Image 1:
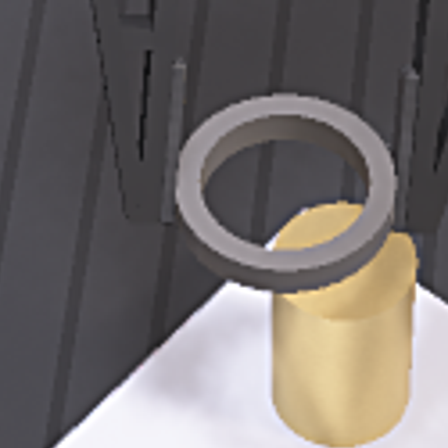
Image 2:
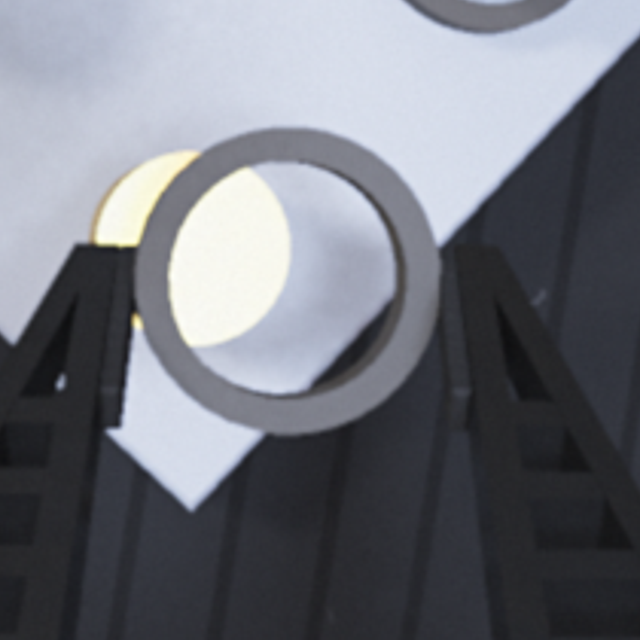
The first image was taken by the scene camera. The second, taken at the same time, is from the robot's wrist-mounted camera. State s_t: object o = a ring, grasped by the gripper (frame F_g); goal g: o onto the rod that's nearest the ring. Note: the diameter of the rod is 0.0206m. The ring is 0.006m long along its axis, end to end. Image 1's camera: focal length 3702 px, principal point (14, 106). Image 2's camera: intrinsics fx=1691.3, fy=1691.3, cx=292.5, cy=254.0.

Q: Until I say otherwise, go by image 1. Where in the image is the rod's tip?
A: (343, 261)

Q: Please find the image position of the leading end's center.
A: (284, 206)

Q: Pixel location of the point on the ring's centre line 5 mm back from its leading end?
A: (284, 184)

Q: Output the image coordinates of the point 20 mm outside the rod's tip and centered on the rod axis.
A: (346, 174)

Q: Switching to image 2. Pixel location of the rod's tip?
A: (193, 248)

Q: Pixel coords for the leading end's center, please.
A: (282, 277)

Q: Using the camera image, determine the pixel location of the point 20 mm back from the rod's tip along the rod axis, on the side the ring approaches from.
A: (212, 255)

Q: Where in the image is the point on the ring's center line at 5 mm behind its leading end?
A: (289, 280)

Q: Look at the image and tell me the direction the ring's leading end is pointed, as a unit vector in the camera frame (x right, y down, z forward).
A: [-0.15, -0.03, 0.99]

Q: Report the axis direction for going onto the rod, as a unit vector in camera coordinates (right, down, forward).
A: [-0.15, -0.03, 0.99]

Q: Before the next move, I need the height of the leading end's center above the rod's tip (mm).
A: 10.1

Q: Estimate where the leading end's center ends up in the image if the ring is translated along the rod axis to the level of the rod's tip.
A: (268, 273)

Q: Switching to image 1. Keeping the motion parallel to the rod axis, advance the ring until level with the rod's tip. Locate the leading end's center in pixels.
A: (284, 249)

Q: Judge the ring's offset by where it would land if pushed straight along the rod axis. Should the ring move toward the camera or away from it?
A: toward

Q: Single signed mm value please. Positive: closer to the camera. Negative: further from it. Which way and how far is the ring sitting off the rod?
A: -1.9
